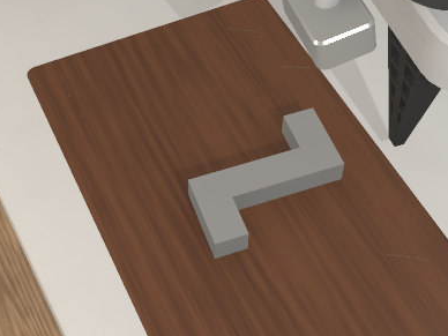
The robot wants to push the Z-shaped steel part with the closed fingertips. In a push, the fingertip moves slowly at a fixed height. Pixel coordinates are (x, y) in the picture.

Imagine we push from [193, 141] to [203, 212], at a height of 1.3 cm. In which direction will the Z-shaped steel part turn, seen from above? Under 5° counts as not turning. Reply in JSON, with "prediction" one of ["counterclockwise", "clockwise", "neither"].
{"prediction": "counterclockwise"}
